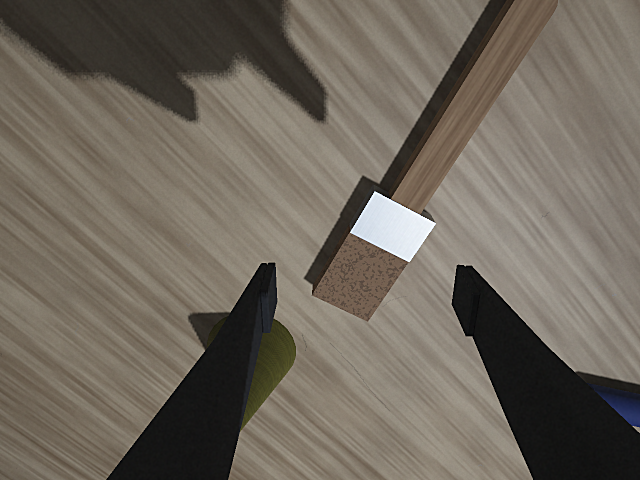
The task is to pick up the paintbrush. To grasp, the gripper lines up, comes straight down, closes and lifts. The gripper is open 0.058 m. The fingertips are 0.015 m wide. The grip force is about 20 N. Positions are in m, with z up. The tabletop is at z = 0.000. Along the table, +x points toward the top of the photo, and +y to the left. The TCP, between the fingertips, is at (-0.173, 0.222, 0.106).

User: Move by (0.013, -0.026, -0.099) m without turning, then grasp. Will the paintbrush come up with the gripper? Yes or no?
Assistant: Yes

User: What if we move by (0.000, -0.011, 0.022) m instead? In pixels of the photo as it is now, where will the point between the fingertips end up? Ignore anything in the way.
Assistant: (409, 321)

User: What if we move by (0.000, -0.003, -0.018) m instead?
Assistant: (369, 260)

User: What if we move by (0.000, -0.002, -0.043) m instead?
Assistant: (364, 233)

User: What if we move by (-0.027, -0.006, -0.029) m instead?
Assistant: (371, 306)

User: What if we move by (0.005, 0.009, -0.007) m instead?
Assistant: (337, 259)

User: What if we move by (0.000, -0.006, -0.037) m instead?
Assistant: (373, 238)

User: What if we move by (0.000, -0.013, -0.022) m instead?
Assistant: (395, 255)

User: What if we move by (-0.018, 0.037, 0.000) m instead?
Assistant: (254, 327)
